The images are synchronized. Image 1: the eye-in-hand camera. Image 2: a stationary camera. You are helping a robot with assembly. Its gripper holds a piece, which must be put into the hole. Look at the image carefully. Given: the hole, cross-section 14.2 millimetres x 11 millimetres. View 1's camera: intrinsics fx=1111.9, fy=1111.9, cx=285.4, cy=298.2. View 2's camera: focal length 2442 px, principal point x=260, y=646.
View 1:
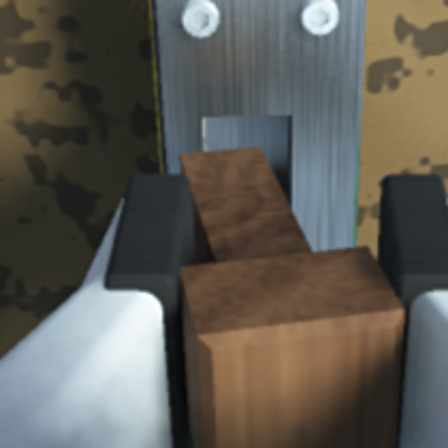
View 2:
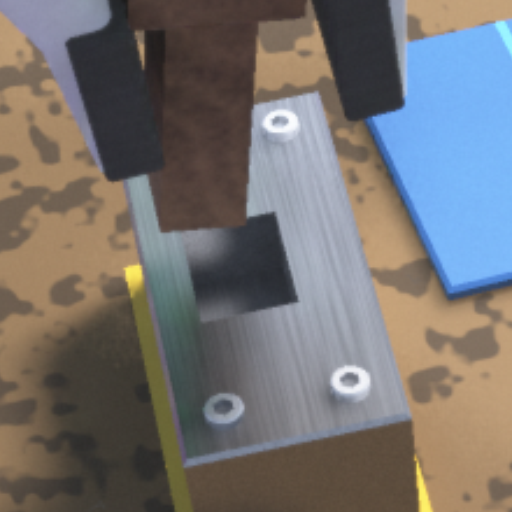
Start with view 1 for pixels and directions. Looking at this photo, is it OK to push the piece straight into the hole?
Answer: Not yet. Swing the piece's tail end 10 deg left, pivoting on its tip. Move the piece 3.3 mm right and 1.8 mm away from the camera. Then guide it straight in.
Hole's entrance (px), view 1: x=248, y=168
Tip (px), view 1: x=222, y=199
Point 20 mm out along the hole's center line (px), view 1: x=253, y=251
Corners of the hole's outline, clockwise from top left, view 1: x=202, y=117, x=292, y=115, x=292, y=216, x=206, y=218
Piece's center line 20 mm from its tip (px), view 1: x=256, y=287
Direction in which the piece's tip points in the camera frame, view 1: [-0.22, -0.52, 0.83]
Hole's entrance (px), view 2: x=238, y=266
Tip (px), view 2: x=193, y=190
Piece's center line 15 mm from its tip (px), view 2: x=197, y=80
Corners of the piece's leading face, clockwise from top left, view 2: x=142, y=155, x=225, y=148, x=245, y=225, x=160, y=233
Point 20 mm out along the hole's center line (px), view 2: x=216, y=136
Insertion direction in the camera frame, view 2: [0.11, 0.56, 0.82]
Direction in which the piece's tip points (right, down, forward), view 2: [-0.05, 0.61, 0.79]
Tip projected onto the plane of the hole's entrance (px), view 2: x=206, y=260
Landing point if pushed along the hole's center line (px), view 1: x=221, y=155
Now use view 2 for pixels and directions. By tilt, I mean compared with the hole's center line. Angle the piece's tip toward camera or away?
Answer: away
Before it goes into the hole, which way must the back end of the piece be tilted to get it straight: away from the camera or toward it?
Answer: The back end must be tilted 2° toward the camera.
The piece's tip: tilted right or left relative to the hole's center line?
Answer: Left
